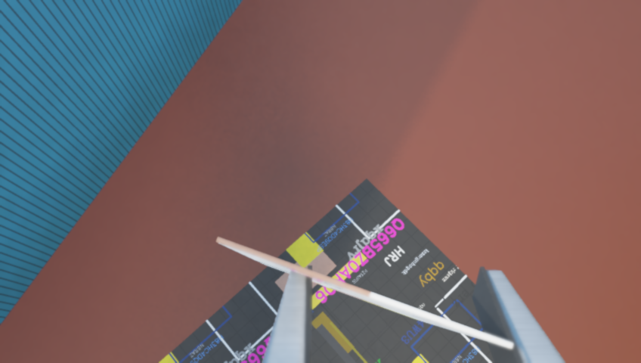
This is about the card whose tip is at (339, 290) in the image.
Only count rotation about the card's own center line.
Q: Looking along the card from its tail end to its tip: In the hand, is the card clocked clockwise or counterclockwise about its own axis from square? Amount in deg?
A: Clockwise, 19 degrees
